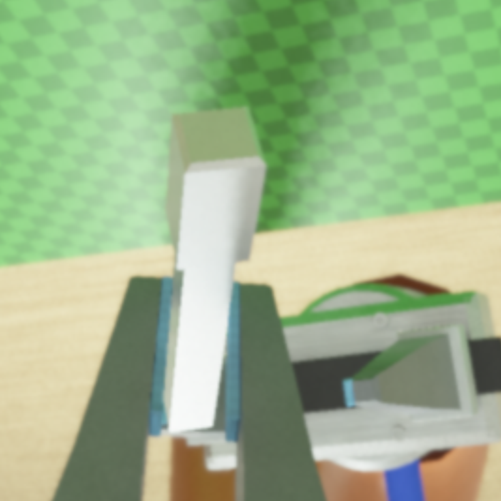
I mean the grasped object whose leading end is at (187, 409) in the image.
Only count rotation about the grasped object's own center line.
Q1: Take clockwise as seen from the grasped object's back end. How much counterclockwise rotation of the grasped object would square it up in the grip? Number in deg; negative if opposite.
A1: -13.2

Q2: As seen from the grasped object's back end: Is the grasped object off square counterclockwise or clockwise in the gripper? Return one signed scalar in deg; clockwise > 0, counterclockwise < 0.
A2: -13.2

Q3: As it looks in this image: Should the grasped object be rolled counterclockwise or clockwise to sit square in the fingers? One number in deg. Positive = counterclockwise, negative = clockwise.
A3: -13.2
